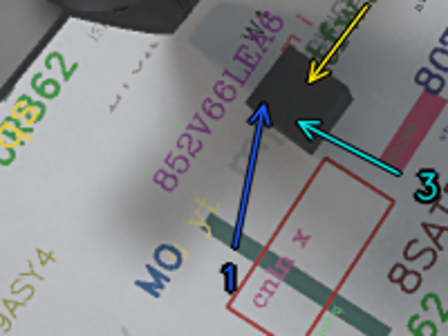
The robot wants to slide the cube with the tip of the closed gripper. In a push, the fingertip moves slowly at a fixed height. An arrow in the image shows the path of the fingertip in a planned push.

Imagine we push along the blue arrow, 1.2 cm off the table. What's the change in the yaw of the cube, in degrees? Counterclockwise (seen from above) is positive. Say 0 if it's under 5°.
-21
